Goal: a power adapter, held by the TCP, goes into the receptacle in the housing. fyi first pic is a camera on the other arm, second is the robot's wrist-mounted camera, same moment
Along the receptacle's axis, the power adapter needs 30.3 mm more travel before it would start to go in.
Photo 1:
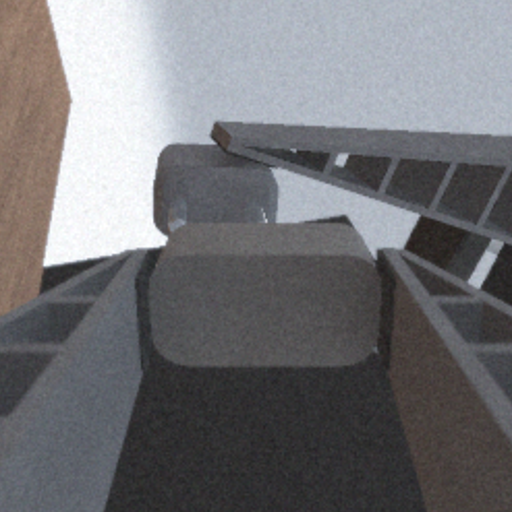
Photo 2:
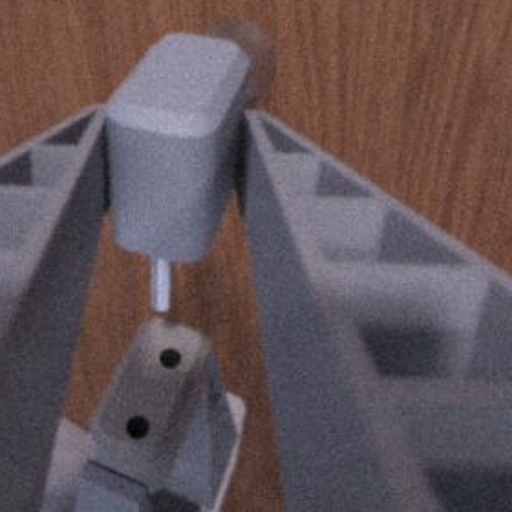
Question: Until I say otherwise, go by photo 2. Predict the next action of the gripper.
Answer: Swing the power adapter's tail end 5.8 deg towards the camera, pivoting on its tip. Roll it 4.1 deg clockwise, as seen from its tail end. Move the power adapter 4.5 mm left and 12.7 mm towards the camera. Then slide it straight in.
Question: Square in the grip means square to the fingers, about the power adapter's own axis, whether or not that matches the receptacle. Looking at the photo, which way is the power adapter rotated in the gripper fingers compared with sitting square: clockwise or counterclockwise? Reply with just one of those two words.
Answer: clockwise
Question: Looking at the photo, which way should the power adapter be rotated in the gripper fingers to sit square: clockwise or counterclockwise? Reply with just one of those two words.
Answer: counterclockwise
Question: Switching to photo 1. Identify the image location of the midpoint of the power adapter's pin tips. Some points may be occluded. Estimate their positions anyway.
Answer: (218,229)
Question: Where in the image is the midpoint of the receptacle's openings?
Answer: (279,278)
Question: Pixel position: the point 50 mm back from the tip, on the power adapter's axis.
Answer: (212,177)
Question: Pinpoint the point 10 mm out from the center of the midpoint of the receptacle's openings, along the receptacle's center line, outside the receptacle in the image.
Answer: (278,261)
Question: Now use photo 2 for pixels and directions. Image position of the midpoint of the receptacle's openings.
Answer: (154,391)
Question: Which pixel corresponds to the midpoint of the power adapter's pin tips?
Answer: (175,272)
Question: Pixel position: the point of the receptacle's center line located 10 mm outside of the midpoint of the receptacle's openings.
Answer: (154,370)
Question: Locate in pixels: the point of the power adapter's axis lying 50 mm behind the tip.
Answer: (182,77)
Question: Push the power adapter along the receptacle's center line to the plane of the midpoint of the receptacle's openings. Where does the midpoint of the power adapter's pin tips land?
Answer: (173,344)
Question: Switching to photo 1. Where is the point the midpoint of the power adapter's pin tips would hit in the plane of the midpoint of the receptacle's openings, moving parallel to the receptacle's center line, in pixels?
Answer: (209,274)
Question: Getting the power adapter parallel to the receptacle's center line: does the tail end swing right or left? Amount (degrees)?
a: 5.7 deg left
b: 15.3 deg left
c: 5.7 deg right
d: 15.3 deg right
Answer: c
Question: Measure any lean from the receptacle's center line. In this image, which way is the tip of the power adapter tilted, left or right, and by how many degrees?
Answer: Right, 5.7 degrees
